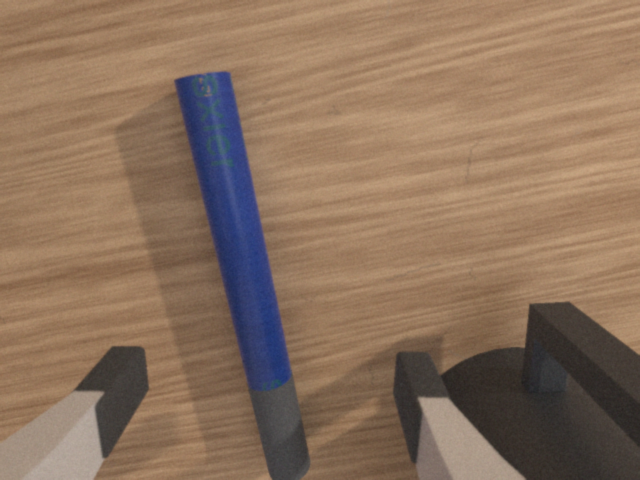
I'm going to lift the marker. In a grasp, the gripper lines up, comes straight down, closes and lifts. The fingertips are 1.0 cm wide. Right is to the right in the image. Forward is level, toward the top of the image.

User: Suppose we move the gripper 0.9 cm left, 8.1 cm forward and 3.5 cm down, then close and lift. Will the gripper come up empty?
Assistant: Yes.
